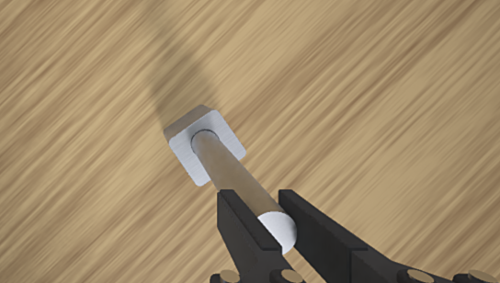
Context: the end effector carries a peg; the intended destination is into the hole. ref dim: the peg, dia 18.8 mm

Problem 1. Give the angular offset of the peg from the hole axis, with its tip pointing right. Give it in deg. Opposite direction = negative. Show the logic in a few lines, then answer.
Tip at [204, 143]
50 mm back along its center line: [231, 178]
If it were straight, that would be at [227, 164]
The difference has a component of 3.9 px right
At about 1.91 px/mm, that's 3.9 / 1.91 = 2.0 mm
Its tail end leans asin(2.0 / 50) = 2° that way, so its tip points left
Answer: -2
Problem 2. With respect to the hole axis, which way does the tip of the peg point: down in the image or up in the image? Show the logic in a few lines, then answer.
Tip at [204, 143]
50 mm back along its center line: [231, 178]
If it were straight, that would be at [227, 164]
The difference has a component of 14.1 px down in the image
At about 1.91 px/mm, that's 14.1 / 1.91 = 7.4 mm
Its tail end leans asin(7.4 / 50) = 9° that way, so its tip points up in the image
Answer: Up
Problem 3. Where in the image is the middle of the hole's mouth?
[205, 143]
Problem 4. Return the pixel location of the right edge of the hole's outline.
[219, 143]
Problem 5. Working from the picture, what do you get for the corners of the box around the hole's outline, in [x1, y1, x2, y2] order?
[191, 130, 219, 157]
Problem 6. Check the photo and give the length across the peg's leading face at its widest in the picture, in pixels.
27 px
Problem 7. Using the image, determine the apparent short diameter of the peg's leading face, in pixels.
25 px
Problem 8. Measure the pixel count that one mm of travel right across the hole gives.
1.4
